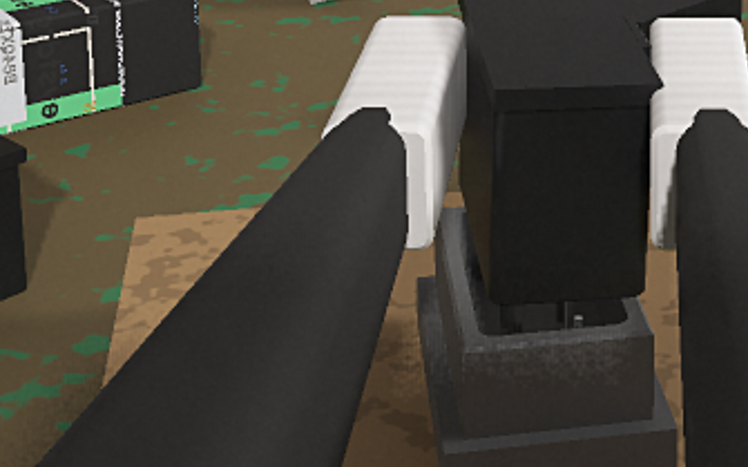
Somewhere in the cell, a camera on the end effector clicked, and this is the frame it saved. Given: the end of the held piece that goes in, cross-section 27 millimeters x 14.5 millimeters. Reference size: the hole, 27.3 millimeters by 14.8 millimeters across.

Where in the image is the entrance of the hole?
(535, 264)
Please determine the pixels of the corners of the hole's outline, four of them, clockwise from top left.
(452, 213), (582, 202), (631, 323), (479, 337)
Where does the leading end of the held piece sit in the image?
(545, 234)
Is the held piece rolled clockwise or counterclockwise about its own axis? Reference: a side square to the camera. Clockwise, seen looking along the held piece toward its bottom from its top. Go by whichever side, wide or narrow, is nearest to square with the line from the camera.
Counterclockwise
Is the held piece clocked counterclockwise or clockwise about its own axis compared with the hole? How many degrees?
0°
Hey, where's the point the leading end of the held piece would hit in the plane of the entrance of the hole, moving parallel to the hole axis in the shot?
(546, 311)
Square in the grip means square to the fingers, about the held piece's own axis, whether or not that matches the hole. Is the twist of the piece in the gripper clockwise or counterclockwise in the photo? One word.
counterclockwise
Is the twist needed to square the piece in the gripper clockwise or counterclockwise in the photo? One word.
clockwise
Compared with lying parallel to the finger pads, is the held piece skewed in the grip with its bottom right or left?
Left
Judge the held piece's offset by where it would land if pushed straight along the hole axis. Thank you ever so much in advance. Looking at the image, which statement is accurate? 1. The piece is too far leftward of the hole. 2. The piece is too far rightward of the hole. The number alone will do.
2
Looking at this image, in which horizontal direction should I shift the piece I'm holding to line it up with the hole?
To the left.
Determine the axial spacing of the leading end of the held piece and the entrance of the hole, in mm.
8 mm
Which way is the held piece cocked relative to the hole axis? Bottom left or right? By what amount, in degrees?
Left, 2°
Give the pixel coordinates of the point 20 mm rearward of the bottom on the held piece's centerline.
(553, 40)
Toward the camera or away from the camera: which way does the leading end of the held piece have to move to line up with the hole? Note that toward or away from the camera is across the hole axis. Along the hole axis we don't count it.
Away
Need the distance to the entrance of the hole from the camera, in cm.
18.0 cm
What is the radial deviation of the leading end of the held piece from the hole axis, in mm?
10 mm
